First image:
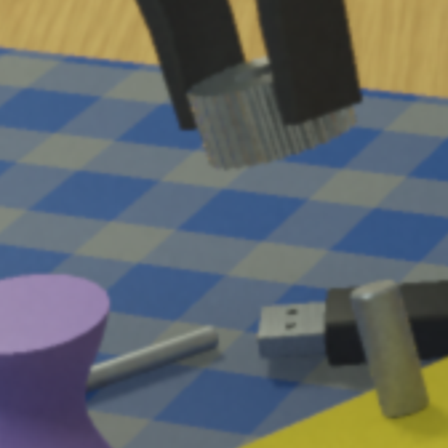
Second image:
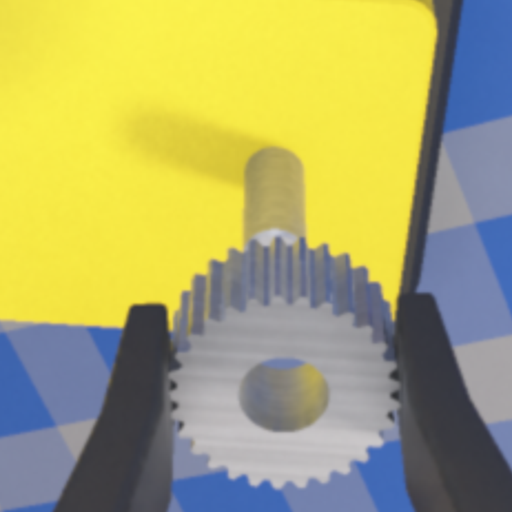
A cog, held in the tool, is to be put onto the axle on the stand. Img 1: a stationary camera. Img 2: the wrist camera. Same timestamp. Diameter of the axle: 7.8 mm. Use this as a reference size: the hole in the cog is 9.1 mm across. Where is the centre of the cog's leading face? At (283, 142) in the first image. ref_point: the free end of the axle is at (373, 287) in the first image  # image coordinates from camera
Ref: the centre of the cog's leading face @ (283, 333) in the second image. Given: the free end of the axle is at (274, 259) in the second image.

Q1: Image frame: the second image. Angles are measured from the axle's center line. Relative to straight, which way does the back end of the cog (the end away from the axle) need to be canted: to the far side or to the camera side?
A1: Far side
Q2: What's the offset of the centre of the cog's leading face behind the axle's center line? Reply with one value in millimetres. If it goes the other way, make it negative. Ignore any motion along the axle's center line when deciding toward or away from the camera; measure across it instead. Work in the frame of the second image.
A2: -8
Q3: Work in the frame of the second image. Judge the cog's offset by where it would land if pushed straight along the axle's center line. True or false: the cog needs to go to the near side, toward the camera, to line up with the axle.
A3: False
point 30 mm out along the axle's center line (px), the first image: (323, 103)
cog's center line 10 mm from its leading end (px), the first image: (263, 80)
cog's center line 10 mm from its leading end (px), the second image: (283, 387)
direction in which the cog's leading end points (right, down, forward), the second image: [0.00, -0.56, 0.83]
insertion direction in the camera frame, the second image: [0.00, -0.60, 0.80]
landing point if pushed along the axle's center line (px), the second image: (282, 200)
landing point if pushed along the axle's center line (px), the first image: (328, 305)
